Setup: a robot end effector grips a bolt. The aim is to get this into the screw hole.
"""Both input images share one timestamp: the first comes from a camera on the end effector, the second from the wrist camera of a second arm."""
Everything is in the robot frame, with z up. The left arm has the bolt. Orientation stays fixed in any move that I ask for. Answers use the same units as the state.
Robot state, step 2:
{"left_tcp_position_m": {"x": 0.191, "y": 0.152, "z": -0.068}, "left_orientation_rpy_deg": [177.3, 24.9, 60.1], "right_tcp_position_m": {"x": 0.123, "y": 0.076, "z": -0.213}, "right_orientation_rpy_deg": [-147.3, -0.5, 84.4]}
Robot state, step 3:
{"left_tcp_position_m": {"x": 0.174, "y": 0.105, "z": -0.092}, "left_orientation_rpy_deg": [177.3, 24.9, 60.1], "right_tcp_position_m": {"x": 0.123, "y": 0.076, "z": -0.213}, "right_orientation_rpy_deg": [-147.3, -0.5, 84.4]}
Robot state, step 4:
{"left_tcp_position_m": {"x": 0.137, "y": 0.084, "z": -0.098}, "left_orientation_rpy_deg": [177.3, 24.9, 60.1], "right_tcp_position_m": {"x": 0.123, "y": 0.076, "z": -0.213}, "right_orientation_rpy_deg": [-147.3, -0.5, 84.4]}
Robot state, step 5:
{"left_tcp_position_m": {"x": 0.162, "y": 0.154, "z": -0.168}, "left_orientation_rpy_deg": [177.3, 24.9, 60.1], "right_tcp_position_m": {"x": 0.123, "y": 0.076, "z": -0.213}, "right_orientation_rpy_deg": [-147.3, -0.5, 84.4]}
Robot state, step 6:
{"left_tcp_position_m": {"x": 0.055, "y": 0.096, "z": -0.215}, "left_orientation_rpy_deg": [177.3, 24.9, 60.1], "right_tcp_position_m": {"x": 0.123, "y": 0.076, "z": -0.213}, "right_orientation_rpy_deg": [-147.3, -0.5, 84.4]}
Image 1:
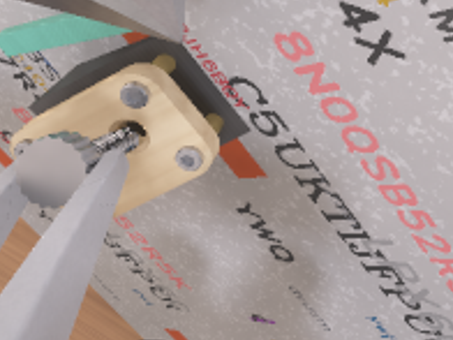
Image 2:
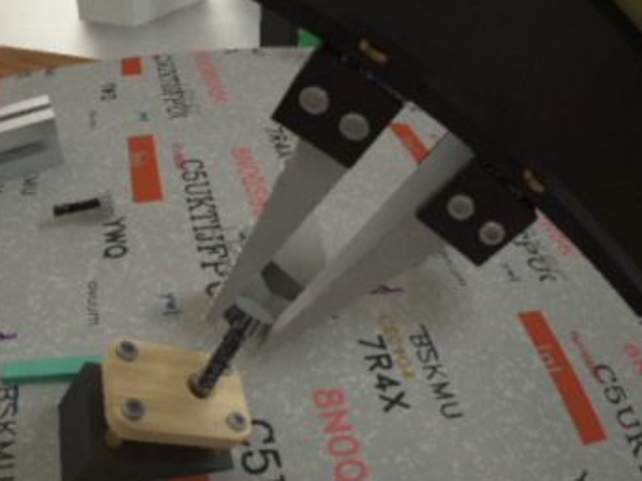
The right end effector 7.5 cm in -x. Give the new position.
{"x": 0.048, "y": 0.076, "z": -0.213}

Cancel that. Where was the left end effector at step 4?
{"x": 0.137, "y": 0.084, "z": -0.098}
